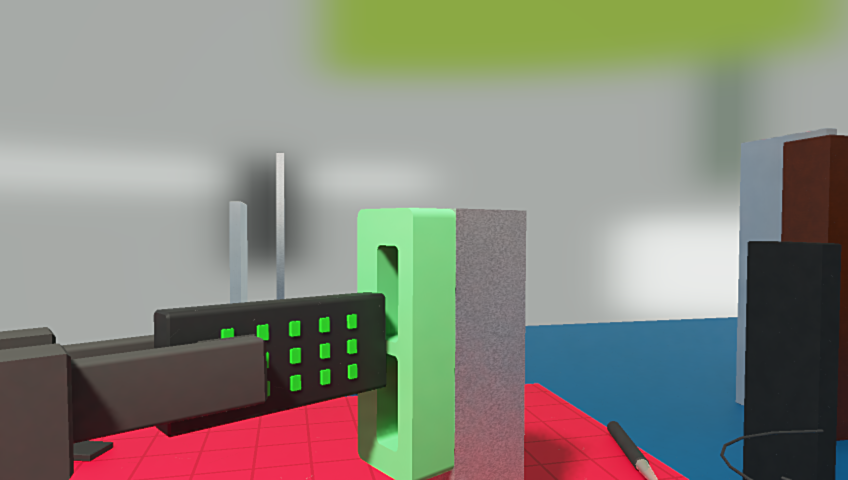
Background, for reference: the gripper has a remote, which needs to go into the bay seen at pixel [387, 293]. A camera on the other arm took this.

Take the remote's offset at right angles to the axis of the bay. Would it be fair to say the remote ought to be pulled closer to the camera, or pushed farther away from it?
pulled

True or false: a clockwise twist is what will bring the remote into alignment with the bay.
True

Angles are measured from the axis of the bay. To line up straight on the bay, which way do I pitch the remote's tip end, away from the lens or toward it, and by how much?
Toward the lens, 2°

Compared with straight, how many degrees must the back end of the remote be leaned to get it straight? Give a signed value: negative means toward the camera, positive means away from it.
+2°

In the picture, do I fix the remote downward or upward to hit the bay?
Fix it upward in the picture.

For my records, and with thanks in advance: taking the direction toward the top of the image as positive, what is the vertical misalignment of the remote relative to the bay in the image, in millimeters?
-18 mm

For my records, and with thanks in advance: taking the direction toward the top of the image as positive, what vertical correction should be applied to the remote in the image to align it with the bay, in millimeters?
+18 mm
